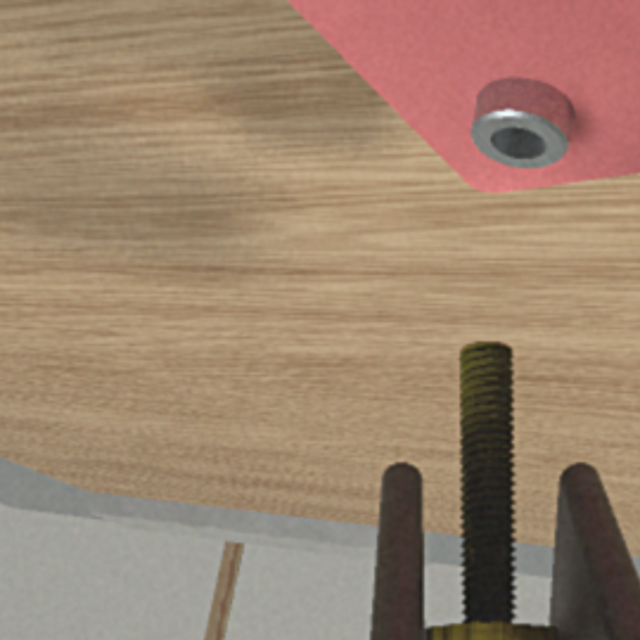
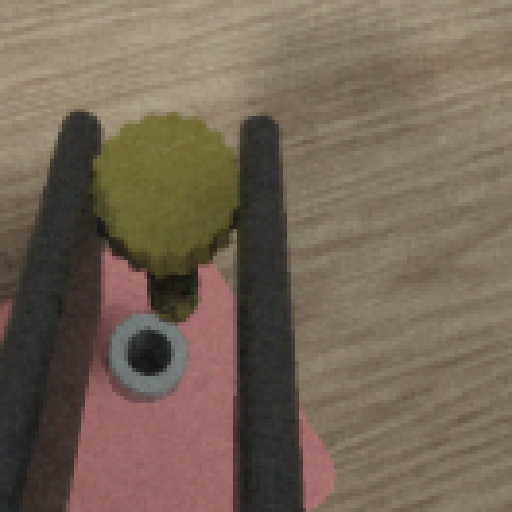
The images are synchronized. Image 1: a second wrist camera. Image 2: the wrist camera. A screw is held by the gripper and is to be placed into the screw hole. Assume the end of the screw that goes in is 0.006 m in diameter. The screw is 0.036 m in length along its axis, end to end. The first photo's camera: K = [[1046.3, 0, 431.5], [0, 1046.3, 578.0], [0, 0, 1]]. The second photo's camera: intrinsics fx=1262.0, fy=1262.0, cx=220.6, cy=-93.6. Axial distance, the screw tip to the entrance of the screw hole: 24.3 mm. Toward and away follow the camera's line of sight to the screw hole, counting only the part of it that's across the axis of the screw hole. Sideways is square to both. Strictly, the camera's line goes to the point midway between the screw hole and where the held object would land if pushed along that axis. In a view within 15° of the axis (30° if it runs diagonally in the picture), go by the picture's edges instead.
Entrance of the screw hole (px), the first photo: [518, 143]
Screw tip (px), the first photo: [486, 350]
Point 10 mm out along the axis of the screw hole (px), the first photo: [502, 227]
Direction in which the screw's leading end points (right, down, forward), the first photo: [0.00, -0.99, 0.15]
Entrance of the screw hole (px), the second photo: [149, 352]
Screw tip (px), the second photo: [174, 299]
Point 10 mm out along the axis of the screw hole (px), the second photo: [160, 329]
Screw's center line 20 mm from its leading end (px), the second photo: [170, 240]
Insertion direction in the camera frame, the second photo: [-0.20, 0.57, 0.80]
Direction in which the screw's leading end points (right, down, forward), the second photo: [-0.01, 0.56, 0.83]
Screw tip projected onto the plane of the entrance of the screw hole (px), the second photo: [143, 357]
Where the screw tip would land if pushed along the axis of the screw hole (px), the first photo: [525, 141]

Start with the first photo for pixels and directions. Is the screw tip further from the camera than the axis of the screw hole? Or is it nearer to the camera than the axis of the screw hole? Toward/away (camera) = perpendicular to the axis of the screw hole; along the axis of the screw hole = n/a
Nearer

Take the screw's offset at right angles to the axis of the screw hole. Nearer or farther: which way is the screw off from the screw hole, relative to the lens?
Nearer

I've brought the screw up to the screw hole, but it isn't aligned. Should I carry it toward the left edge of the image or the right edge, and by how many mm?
The left edge, 0.7 mm

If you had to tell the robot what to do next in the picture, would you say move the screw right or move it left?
I'd say move it left.

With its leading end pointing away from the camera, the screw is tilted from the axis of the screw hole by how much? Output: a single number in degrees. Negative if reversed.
1

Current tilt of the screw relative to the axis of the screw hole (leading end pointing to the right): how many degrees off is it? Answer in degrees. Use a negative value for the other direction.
-11

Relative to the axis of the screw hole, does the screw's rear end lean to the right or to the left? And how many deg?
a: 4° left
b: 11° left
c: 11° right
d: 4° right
c
